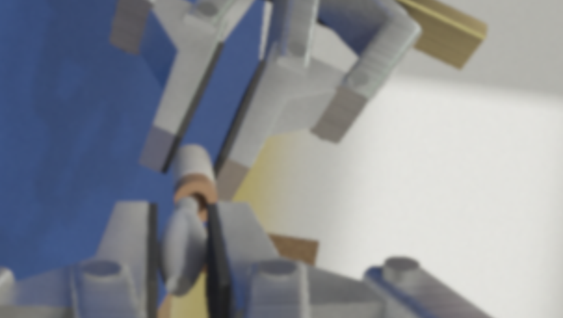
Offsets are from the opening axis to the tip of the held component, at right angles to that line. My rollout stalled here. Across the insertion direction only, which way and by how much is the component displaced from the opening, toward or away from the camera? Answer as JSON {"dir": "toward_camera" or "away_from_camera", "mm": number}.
{"dir": "toward_camera", "mm": 1.9}
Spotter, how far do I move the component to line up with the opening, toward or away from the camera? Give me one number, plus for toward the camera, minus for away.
-1.9 mm
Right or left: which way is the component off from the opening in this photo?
It's off to the left.
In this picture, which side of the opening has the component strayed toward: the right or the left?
It has strayed toward the left.
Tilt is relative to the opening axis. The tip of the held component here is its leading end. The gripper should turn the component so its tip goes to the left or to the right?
So the tip goes to the left.
